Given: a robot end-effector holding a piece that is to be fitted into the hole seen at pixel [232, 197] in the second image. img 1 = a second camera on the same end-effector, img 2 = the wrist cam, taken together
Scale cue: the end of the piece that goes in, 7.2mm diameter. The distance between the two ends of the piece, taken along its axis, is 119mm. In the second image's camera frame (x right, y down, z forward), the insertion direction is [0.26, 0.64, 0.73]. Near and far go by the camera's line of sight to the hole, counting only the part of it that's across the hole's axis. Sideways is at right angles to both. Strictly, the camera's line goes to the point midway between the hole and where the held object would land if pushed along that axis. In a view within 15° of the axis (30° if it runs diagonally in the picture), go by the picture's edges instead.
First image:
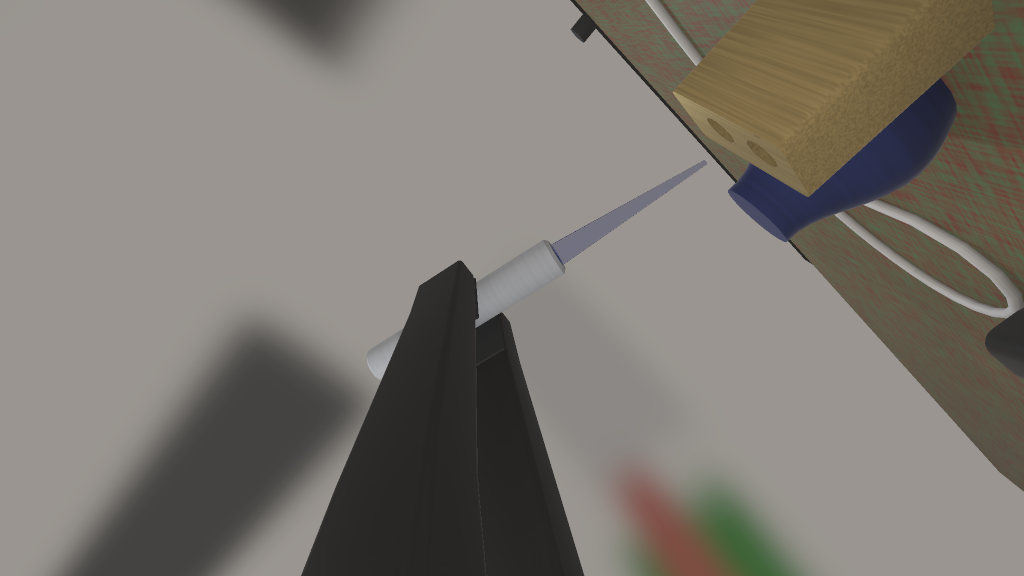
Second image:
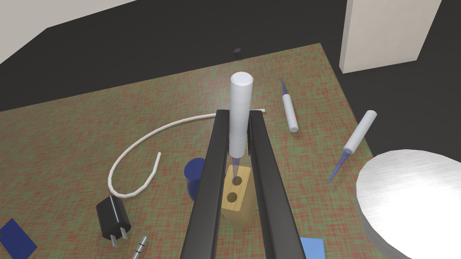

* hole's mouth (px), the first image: (761, 153)
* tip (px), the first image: (705, 162)
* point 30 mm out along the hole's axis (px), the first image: (676, 236)
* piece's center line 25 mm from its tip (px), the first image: (628, 210)
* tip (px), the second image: (234, 182)
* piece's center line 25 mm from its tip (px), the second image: (235, 168)
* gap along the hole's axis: 10 mm
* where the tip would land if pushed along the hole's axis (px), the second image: (236, 187)
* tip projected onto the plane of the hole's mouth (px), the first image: (732, 135)
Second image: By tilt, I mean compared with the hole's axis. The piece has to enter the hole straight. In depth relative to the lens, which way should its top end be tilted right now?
Away from the lens
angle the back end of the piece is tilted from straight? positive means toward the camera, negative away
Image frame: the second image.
+8°
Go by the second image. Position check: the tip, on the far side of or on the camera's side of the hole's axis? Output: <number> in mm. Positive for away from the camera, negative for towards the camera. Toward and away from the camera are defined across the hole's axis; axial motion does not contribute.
6
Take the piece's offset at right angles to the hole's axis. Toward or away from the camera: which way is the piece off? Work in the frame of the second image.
Away from the camera
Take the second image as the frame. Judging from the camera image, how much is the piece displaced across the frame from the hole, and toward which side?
9 mm toward the right
